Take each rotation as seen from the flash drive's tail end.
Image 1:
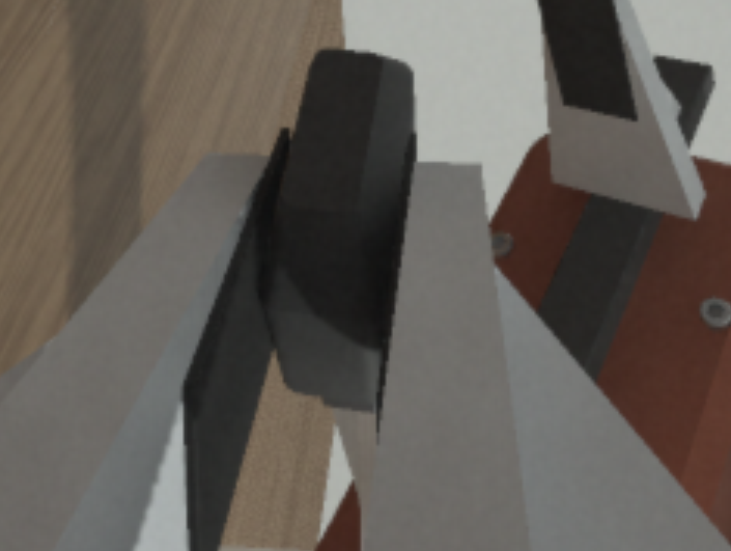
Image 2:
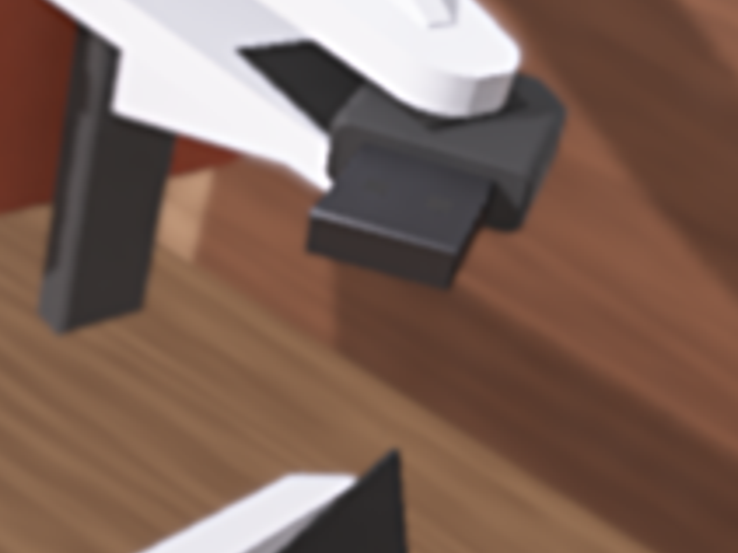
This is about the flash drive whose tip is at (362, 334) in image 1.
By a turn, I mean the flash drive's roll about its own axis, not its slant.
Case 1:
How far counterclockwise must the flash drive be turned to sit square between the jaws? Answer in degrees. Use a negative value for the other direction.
5
